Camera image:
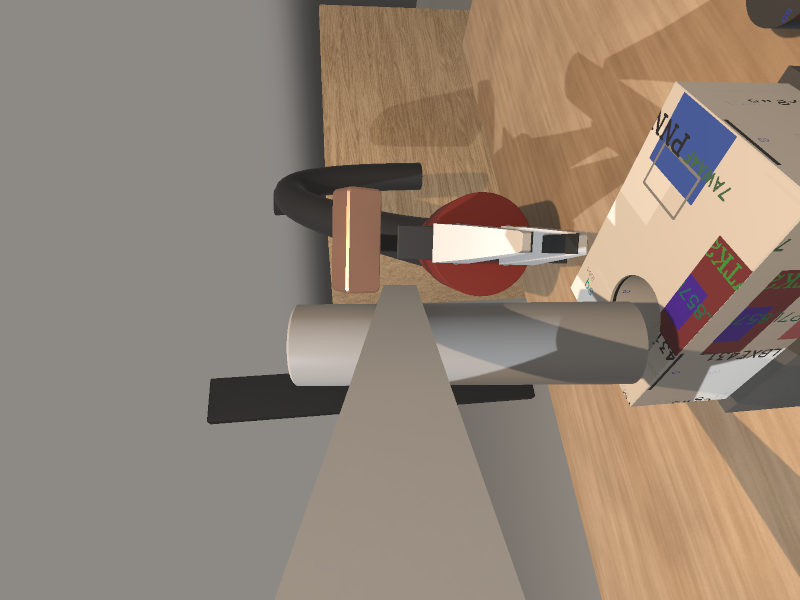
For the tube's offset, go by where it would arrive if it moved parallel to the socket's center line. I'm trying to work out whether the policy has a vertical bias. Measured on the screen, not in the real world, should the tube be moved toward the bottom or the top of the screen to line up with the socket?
Top

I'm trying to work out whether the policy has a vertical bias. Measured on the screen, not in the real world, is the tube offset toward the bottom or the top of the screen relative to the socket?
Bottom

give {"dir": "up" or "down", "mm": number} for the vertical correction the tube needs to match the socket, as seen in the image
{"dir": "up", "mm": 8.1}

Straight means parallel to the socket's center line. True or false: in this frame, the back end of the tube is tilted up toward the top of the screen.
True

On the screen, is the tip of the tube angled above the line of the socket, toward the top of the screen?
No

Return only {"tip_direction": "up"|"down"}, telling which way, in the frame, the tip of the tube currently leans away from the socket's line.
{"tip_direction": "down"}

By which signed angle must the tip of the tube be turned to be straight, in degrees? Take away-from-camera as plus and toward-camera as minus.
+9°

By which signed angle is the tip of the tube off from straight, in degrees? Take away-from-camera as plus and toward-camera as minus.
-9°

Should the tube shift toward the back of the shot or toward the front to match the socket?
Toward the back
